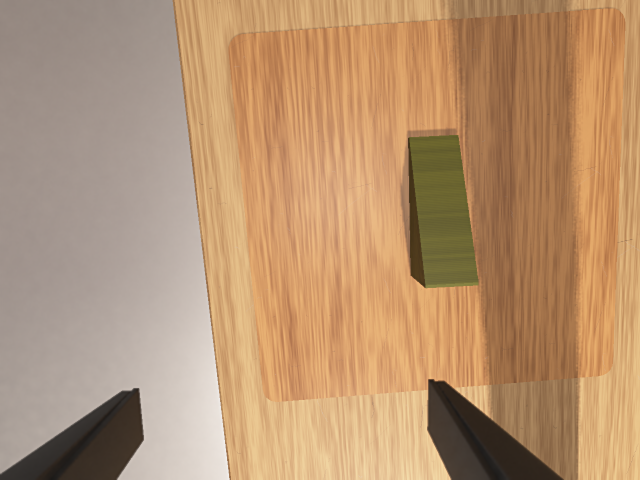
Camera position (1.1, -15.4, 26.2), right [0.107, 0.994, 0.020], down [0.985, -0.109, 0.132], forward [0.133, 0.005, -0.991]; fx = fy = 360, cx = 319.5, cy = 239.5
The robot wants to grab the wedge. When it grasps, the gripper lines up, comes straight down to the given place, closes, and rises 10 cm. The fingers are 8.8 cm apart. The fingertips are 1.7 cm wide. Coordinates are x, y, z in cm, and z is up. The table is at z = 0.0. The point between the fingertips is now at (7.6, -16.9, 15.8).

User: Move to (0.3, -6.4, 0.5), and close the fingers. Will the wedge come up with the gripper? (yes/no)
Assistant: yes

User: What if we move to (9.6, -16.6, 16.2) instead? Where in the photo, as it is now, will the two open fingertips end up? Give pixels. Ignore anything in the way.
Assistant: (160, 478) and (446, 468)

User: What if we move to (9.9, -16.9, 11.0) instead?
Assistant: (201, 395) and (397, 389)
